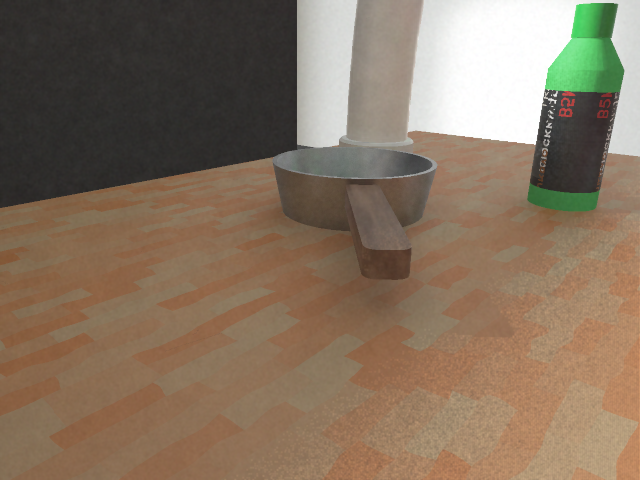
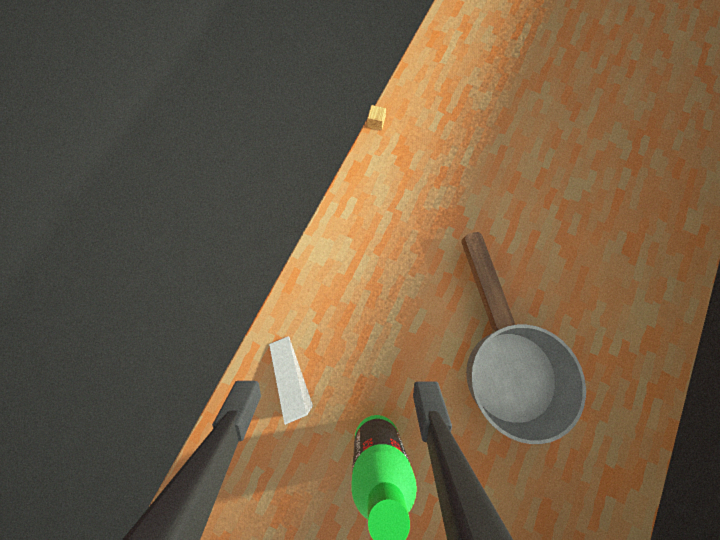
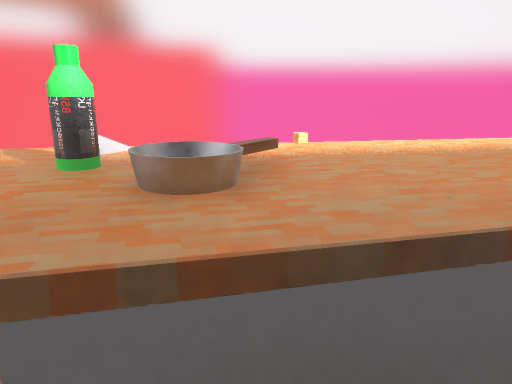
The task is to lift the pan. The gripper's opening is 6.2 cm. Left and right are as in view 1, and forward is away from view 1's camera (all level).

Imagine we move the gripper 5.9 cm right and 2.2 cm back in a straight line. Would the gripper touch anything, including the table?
No
